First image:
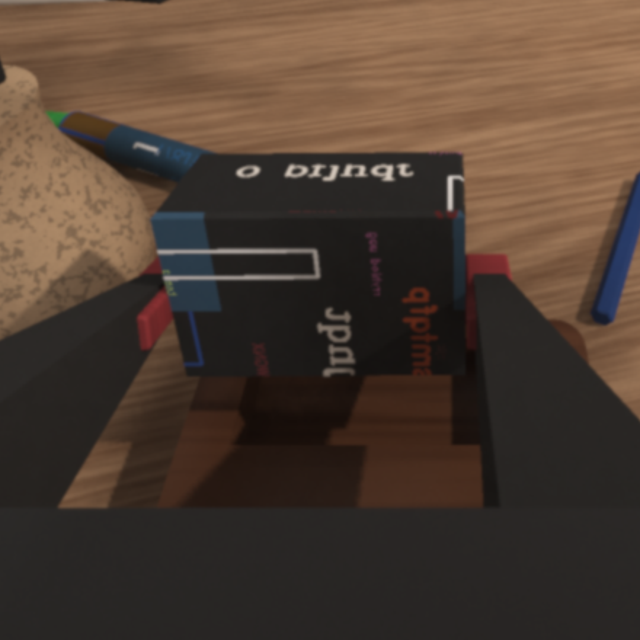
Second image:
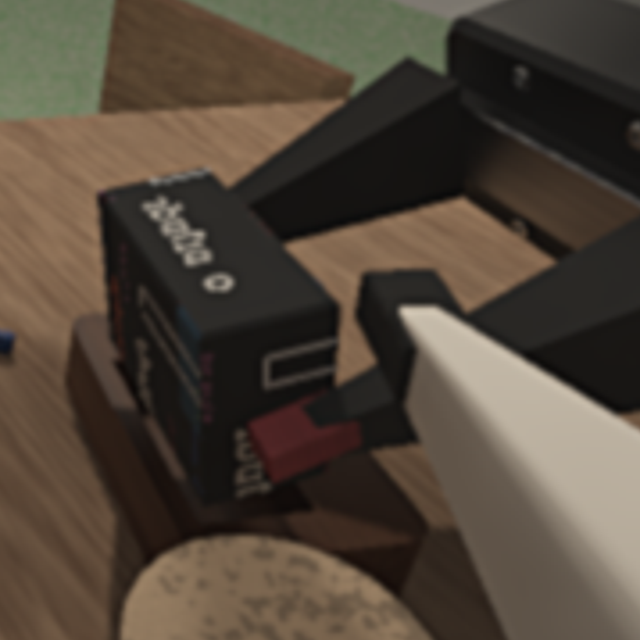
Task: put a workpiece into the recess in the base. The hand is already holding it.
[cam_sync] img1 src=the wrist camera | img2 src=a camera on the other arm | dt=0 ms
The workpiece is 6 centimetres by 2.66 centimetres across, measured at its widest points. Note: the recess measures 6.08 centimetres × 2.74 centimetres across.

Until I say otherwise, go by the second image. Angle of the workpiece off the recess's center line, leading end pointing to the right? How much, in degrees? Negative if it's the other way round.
11

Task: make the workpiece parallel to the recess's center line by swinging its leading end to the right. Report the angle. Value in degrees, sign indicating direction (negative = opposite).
-11
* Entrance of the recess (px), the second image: [204, 428]
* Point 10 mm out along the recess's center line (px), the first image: [366, 364]

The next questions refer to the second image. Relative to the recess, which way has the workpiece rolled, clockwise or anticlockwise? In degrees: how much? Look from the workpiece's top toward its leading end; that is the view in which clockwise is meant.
0°

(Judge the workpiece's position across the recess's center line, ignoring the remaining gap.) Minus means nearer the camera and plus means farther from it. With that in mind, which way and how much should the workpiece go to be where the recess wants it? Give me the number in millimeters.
+9.1 mm

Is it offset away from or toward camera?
Toward
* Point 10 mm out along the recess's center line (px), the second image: [212, 394]
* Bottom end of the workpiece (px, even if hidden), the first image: [336, 335]
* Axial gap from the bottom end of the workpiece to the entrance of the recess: 13.7 mm

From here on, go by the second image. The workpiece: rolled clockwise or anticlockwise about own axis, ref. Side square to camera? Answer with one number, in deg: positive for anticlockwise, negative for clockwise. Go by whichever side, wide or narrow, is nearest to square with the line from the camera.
22
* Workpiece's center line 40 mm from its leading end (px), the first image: [320, 186]
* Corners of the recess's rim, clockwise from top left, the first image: [257, 337], [493, 337], [499, 445], [228, 445]

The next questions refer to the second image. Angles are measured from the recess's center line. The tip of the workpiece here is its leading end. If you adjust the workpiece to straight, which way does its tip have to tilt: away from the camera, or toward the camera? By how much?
Toward the camera, 7 degrees
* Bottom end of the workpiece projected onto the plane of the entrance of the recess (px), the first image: [342, 367]
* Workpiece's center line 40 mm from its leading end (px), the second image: [204, 245]
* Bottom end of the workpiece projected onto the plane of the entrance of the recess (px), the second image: [195, 450]
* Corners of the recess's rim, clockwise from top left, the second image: [111, 360], [207, 355], [316, 511], [199, 523]
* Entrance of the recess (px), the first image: [370, 387]
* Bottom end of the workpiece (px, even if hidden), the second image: [207, 401]

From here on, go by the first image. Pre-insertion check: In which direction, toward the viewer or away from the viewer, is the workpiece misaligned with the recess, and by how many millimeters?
Away from the viewer, 7.0 mm
